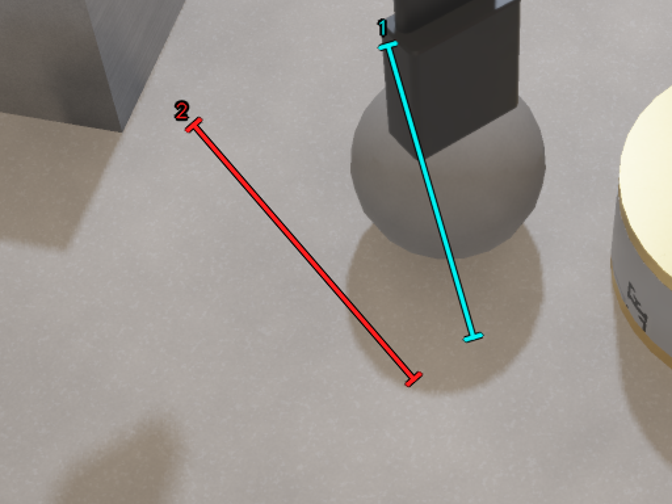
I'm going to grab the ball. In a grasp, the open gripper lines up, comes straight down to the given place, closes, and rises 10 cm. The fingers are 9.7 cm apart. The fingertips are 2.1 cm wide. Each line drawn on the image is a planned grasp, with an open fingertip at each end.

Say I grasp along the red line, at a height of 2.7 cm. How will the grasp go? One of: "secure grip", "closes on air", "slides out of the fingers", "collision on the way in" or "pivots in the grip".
closes on air
